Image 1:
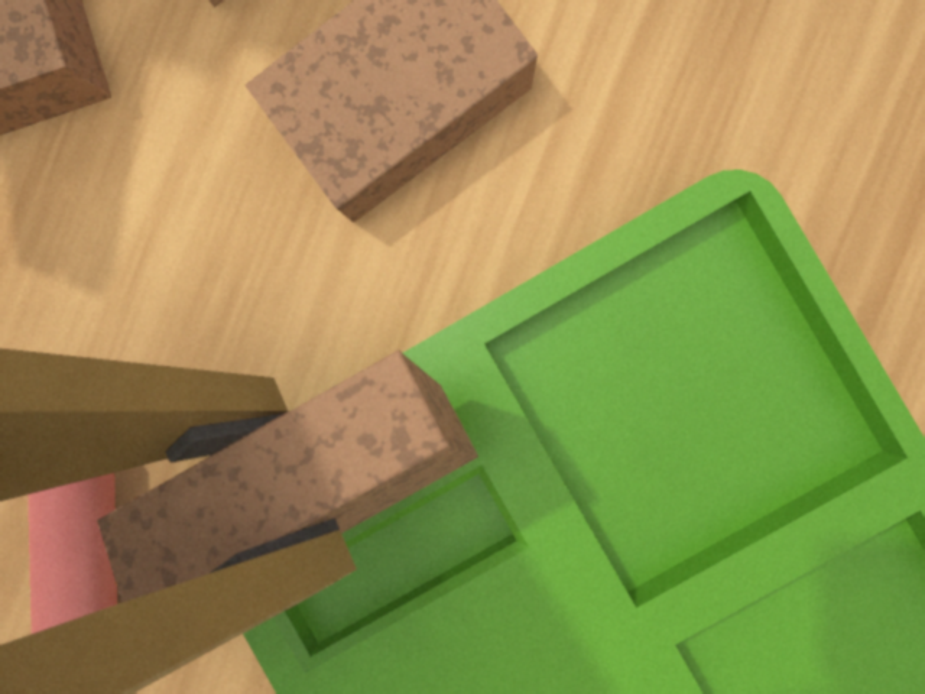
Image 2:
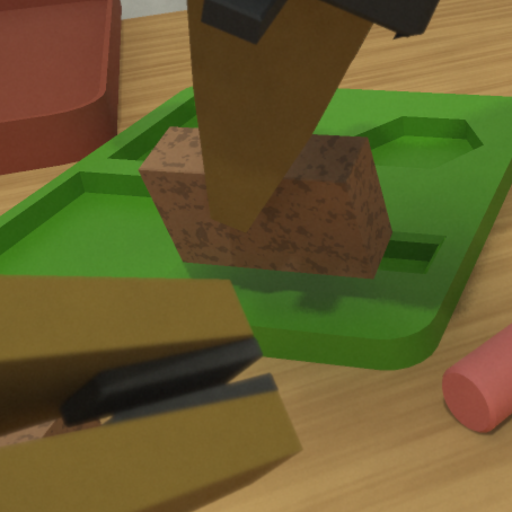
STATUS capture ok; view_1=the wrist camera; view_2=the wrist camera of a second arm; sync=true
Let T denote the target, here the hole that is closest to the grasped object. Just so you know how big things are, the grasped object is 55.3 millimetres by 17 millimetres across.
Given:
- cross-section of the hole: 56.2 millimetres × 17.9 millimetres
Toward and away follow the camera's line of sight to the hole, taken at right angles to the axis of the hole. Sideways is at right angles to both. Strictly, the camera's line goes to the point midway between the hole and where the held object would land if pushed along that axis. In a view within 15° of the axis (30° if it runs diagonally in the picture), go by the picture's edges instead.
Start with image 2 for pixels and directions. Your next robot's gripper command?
Tilt the grasped object's back end 8° to the right and 14° away from the viewer, pivoting on its leading end. Shift the grasped object 14.7 mm to the right and 19.2 mm away from the viewer. Then guide it straight in.
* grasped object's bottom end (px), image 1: [345, 484]
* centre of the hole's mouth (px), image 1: [392, 569]
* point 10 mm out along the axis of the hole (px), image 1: [385, 588]
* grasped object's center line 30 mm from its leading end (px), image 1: [279, 484]
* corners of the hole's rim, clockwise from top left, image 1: [269, 594], [478, 476], [517, 544], [307, 661]
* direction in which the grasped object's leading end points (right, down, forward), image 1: [0.16, 0.24, 0.96]
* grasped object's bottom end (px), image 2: [288, 248]
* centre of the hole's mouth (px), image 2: [340, 246]
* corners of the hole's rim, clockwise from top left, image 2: [267, 224], [438, 238], [421, 269], [241, 253]
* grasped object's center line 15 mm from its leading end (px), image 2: [273, 208]
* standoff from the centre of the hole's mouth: 12.9 mm
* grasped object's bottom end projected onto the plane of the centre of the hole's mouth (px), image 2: [294, 288]
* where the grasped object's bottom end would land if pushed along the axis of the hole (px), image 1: [358, 470]

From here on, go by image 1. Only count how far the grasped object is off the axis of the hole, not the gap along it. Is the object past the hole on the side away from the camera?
No

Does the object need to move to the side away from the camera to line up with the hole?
Yes

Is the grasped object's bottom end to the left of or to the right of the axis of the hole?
left

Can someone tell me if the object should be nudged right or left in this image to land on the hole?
It should be nudged right.
